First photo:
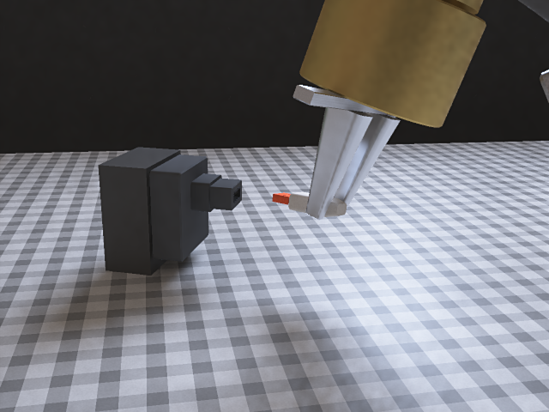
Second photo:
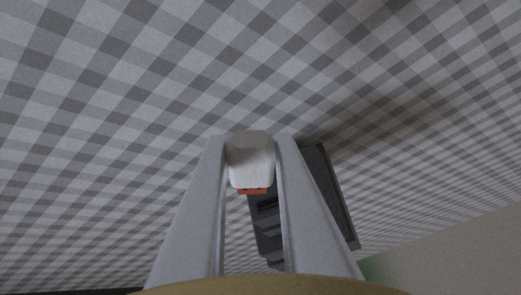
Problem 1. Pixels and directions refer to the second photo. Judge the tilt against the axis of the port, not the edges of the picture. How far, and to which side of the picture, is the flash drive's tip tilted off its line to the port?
21° to the left

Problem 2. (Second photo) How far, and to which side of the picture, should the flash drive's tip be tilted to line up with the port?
21° to the right

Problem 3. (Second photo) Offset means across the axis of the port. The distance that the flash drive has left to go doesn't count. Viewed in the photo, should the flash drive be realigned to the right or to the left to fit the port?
Left

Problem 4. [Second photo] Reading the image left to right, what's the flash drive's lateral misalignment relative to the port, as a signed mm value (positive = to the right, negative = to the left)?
+1.2 mm

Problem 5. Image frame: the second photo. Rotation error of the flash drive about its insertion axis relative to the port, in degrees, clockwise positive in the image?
+10

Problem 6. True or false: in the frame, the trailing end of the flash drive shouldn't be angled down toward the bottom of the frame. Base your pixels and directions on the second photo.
False
